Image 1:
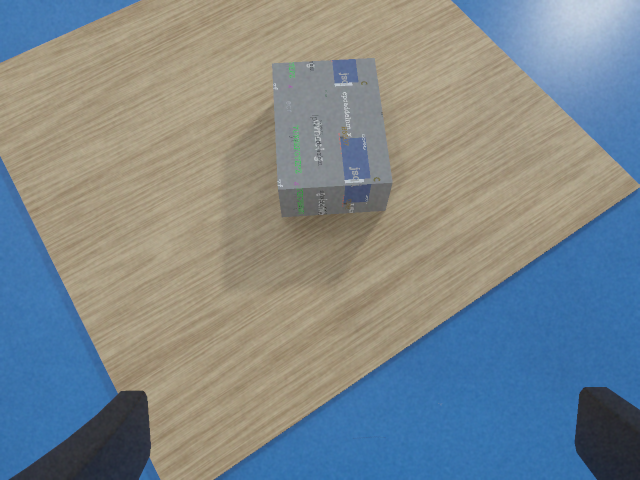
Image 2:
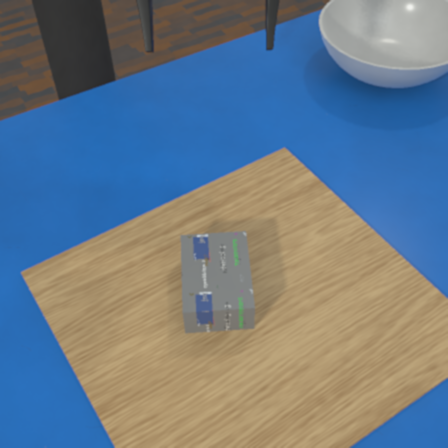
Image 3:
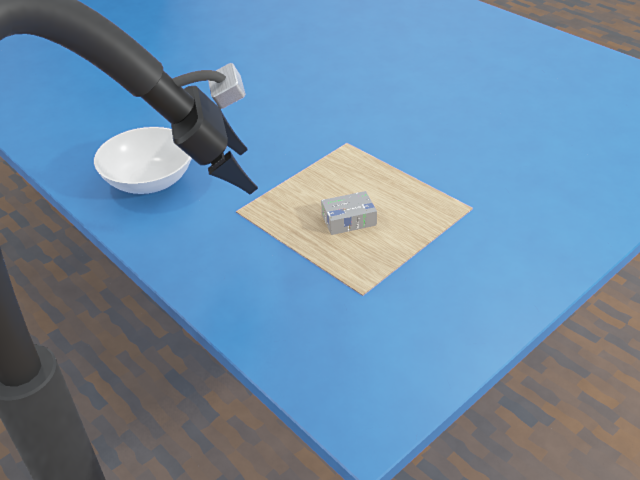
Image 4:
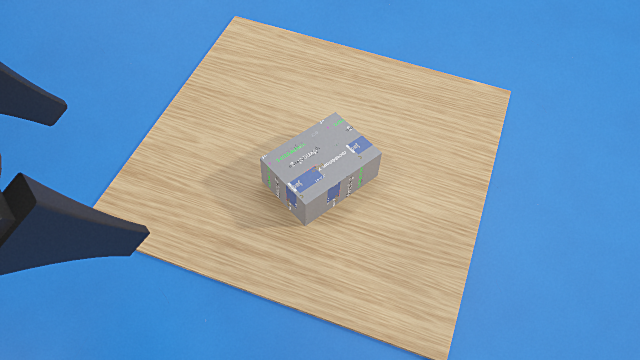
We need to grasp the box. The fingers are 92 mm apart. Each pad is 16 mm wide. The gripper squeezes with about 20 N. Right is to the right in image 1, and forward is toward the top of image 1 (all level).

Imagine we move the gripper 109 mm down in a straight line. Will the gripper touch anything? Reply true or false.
false
